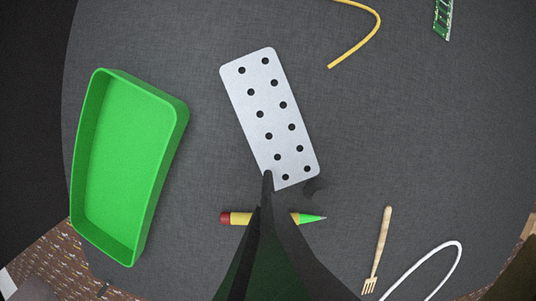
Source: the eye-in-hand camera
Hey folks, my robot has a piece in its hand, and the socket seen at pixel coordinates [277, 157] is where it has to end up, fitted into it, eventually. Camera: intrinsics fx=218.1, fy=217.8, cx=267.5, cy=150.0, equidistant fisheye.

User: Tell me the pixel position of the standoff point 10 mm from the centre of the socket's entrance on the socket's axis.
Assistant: (278, 160)
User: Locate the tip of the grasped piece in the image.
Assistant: (267, 171)
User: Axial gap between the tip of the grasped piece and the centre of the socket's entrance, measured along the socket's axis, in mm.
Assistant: Unclear at this size: roughly 0 to 17 mm. A closer look would help.
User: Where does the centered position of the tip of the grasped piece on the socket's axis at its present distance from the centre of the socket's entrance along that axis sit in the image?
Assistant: (278, 160)
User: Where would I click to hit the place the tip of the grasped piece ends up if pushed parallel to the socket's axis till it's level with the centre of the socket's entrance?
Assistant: (267, 167)
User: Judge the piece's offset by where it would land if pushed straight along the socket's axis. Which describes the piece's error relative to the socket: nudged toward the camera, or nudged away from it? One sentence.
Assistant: It's nudged away from the camera.
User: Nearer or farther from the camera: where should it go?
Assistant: nearer
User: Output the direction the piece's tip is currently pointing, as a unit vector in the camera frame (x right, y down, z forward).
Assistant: [-0.01, -0.24, 0.97]
